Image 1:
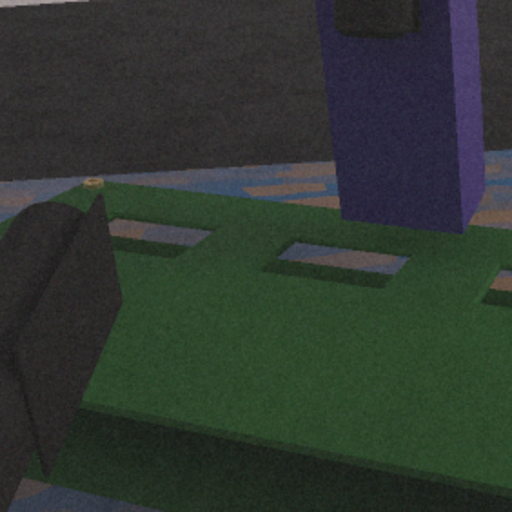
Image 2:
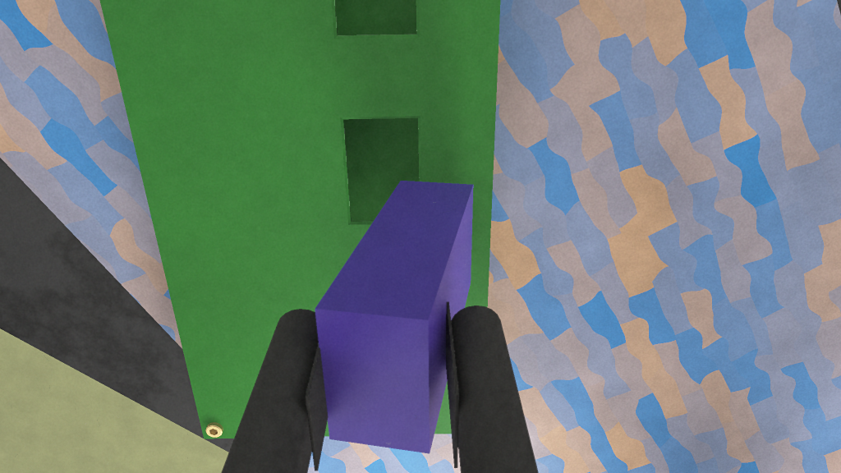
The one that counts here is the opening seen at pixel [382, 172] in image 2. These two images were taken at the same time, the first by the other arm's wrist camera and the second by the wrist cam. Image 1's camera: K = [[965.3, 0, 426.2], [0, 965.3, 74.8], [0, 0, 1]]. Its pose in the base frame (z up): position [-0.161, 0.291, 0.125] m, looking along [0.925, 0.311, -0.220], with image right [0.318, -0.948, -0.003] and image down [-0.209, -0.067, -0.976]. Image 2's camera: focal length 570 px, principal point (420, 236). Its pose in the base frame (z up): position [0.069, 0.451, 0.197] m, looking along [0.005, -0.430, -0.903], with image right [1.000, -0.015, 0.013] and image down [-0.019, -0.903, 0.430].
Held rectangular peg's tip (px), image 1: (414, 204)
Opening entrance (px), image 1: (335, 260)
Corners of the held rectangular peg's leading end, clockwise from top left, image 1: (371, 177), (485, 190), (463, 234), (341, 219)
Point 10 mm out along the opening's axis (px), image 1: (334, 225)
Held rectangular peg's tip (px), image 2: (436, 232)
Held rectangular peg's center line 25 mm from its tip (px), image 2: (421, 270)
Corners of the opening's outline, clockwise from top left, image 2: (342, 119), (418, 118), (419, 221), (350, 222)
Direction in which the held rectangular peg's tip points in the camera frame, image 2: [0.20, -0.43, 0.88]
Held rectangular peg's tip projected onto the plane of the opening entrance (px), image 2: (435, 218)
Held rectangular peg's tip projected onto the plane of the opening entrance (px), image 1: (415, 244)
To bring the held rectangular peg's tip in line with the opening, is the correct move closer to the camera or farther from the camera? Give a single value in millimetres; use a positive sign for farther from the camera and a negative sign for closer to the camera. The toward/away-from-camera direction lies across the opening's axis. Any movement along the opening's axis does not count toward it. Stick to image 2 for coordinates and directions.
-15.9
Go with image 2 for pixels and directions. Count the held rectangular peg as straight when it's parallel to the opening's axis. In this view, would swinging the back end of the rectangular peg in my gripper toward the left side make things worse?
Yes
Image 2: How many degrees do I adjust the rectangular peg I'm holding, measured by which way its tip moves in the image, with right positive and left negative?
-12°
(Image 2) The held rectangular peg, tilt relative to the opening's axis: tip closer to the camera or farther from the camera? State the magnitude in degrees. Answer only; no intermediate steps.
1° closer
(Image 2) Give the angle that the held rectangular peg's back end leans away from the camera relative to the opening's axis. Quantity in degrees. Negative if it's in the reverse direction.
1
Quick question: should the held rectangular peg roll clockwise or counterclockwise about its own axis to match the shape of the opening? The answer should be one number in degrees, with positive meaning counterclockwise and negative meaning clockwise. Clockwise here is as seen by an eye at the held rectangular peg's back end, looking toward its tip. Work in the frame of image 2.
0
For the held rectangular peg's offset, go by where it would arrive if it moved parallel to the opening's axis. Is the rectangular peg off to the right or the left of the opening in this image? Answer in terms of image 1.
The right
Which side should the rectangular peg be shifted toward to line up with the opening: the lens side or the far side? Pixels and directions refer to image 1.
the lens side
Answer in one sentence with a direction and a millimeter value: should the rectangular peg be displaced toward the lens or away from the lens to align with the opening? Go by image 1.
It should be displaced 9.6 mm toward the lens.
